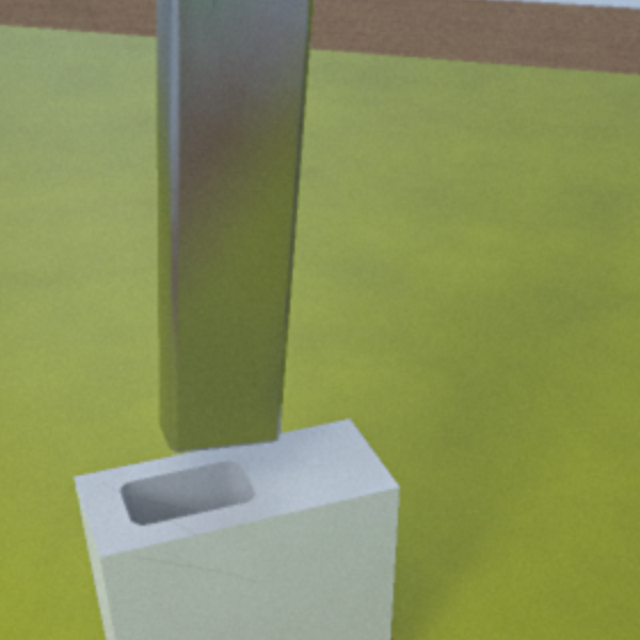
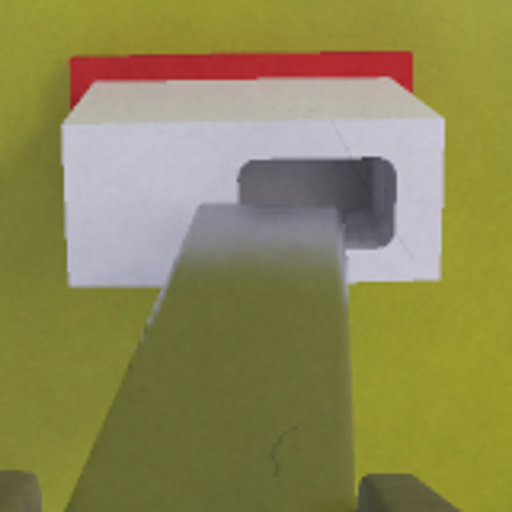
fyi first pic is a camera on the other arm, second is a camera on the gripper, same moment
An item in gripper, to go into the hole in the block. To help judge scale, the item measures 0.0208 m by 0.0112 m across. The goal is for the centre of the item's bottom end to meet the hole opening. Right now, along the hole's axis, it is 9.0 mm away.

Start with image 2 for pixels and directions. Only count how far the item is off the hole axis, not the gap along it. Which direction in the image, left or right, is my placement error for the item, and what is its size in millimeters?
Left, 8 mm
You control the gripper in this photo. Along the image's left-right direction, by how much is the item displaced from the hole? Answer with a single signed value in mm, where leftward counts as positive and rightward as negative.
+8 mm
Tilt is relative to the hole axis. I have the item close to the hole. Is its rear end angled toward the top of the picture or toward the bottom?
Bottom
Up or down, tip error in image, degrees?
Up 1.6°
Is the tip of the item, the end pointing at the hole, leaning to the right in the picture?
Yes
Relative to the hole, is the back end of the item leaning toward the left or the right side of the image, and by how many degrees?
Toward the left side, 6.2 degrees
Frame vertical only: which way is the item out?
Toward the bottom
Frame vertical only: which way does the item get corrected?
Toward the top
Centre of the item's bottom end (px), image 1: (219, 435)
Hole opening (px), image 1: (187, 491)
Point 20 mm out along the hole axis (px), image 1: (177, 400)
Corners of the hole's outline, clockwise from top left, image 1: (116, 484), (237, 458), (259, 499), (133, 528)
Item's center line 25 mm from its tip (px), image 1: (223, 308)
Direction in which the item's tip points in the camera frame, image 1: [-0.09, 0.80, 0.60]
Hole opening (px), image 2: (317, 204)
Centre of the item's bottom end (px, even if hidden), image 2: (269, 241)
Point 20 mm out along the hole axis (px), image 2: (332, 240)
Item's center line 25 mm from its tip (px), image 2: (258, 301)
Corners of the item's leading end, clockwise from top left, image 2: (203, 207), (337, 211), (334, 274), (203, 269)
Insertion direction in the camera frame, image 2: [0.02, -0.19, 0.98]
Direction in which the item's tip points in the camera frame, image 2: [0.13, -0.21, 0.97]
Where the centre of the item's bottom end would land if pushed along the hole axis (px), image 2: (266, 225)
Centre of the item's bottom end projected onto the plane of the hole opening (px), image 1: (222, 474)
